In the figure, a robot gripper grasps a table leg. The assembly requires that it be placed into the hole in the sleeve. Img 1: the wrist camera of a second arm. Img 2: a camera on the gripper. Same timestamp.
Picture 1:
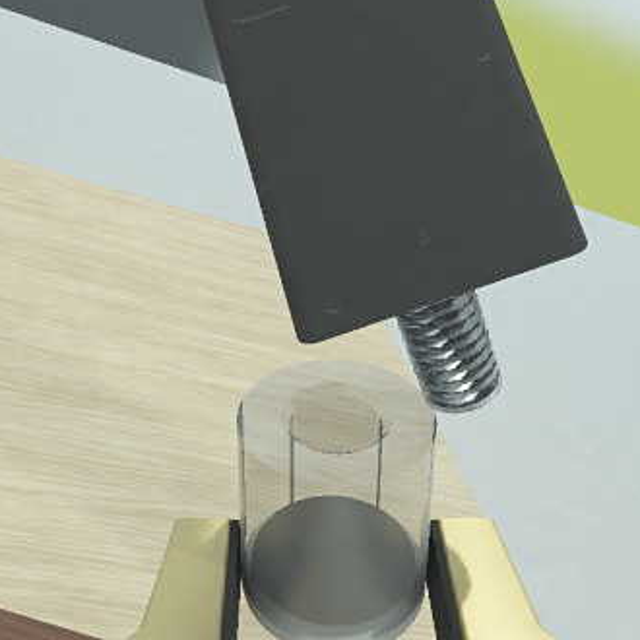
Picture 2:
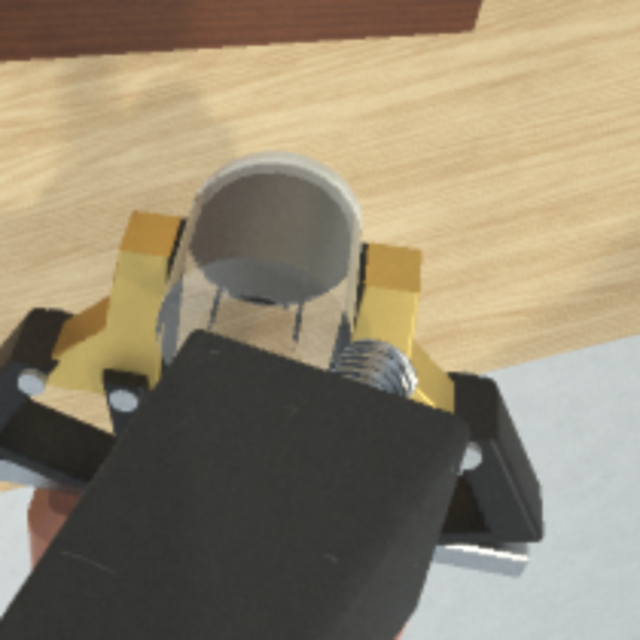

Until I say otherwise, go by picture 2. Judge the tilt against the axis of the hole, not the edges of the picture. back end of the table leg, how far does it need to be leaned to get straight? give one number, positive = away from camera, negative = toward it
+2°
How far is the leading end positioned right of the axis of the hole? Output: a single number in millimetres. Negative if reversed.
+15.3
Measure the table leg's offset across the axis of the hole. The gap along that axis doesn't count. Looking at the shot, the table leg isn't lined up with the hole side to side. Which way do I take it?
Left
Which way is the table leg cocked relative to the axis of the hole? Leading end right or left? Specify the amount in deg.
right, 19 degrees
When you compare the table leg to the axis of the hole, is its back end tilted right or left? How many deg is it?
left, 19 degrees
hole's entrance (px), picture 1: (336, 415)
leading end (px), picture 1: (463, 388)
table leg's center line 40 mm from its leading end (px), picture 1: (362, 81)
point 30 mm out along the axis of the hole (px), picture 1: (340, 184)
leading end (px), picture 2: (377, 372)
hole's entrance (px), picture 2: (251, 339)
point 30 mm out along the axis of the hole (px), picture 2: (215, 516)
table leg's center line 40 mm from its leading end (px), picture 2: (221, 597)
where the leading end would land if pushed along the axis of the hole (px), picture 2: (378, 354)
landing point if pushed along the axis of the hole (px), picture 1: (461, 411)
